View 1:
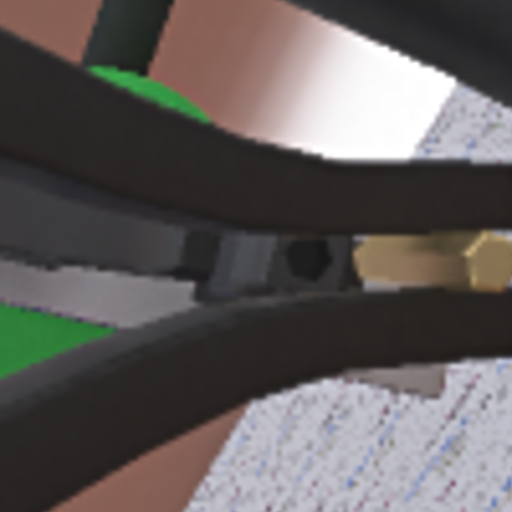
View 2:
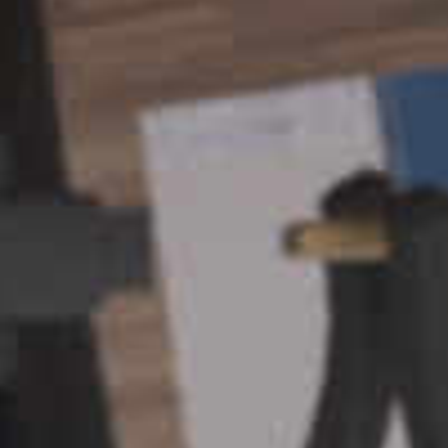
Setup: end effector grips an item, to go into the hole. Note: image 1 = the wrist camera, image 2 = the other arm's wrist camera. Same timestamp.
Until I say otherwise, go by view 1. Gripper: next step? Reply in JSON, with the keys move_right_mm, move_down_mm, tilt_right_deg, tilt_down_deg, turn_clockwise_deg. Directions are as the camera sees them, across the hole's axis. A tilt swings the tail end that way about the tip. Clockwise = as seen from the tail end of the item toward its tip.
{"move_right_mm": 0.0, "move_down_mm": 0.0, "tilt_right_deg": 0, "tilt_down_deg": 0, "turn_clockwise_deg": 0}
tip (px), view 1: [376, 259]
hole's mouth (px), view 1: [308, 256]
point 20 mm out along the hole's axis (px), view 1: [362, 258]
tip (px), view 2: [291, 241]
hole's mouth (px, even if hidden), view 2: [127, 249]
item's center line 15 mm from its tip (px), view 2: [376, 236]
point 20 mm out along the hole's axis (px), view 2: [263, 242]
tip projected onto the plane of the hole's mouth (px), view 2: [127, 249]
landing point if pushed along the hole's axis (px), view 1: [308, 256]
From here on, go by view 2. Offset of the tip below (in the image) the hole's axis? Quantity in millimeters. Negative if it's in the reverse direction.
0
